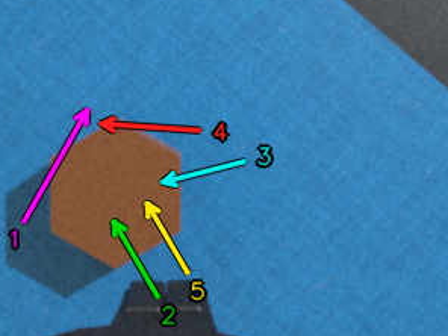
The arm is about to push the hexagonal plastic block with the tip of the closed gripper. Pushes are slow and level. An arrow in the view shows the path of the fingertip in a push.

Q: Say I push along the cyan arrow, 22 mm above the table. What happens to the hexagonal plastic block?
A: It slides along with almost no turn.
